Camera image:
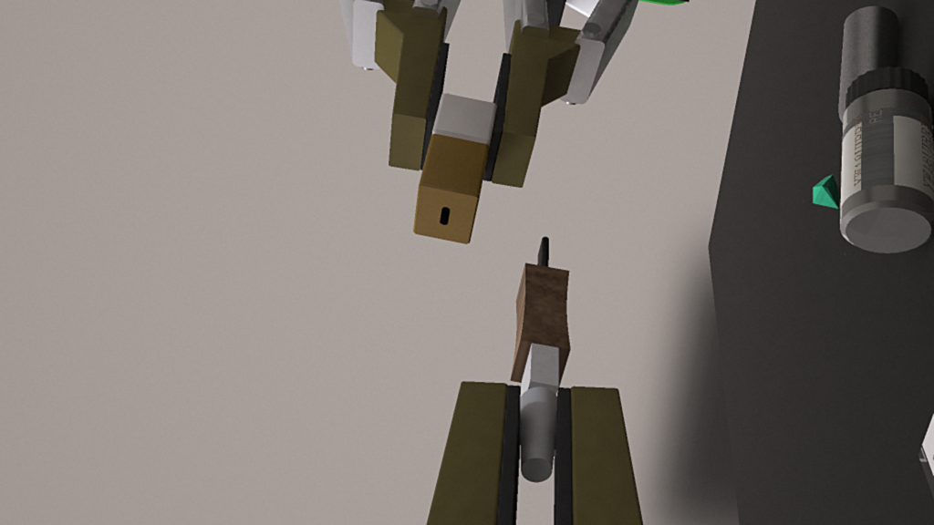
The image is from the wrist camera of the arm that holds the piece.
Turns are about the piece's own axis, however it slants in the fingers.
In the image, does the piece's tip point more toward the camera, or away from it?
away
